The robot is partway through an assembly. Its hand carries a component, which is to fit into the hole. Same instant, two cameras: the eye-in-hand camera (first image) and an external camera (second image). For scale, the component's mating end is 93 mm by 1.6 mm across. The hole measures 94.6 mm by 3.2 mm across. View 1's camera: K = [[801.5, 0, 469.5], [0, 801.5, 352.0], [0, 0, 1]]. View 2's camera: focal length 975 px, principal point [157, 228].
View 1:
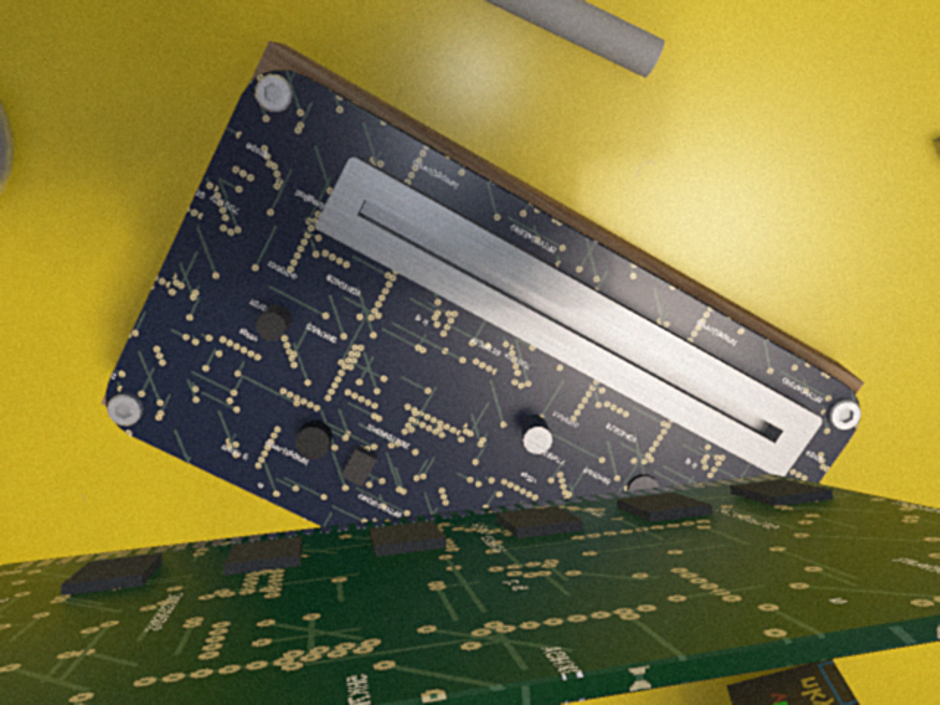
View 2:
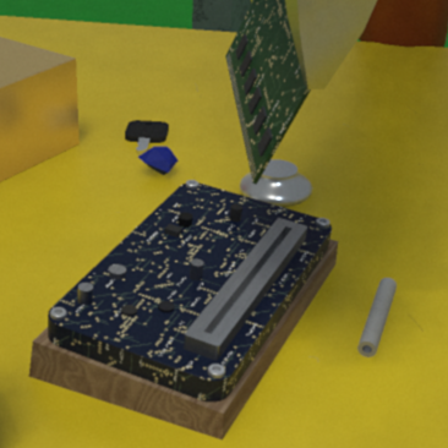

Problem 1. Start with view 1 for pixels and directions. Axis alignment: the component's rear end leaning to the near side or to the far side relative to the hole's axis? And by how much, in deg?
Near side, 14°

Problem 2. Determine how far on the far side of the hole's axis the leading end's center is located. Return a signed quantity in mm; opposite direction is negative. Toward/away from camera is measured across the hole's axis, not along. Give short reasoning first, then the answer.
View 1: leading end at [423, 521], hole at [580, 327]
View 2: leading end at [239, 115], hole at [251, 275]
Let g be the gap along the axis, d the offset away from view 1's camera, and s the offset to the right in view 1
s ≈ -30.0 mm
In view 1 it looks 8.9 mm out along the axis: 0.29 g + 0.9 d + 0.32 s = 8.9
In view 2 it looks 65.9 mm out along the axis: 0.84 g - 0.25 d - 0.49 s = 65.9
Solving: g = 61.2 mm, d = 0.8 mm
So: +0.8

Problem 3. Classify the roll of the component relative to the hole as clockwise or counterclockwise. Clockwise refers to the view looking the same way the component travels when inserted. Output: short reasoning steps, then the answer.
Across its leading end, its midline runs from [27, 568] to [756, 481]
Matched to the hole, that would run from [77, 351] to [725, 669]
So it's rolled about 32° counterclockwise
So: Counterclockwise

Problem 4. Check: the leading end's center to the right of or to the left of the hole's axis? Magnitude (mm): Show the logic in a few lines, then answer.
Leading end at [423, 521], hole at [580, 327]
Gap along the axis ≈ 61.5 mm
Pushed straight in, it lands at [431, 372]
Its miss has a component of 154.8 px left
Scale that way ≈ 5.17 px/mm
Offset = 154.8 / 5.17 = 29.9 mm
So: Left, 29.9 mm
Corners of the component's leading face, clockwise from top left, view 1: [27, 560], [756, 475], [757, 487], [28, 575]
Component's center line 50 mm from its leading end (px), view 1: [529, 667]
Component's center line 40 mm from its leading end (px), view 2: [281, 36]
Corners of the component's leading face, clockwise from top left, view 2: [225, 59], [229, 60], [255, 180], [251, 179]
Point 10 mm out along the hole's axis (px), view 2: [254, 255]
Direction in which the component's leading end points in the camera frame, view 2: [-0.37, 0.71, 0.60]
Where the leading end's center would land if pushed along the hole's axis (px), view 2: [224, 239]
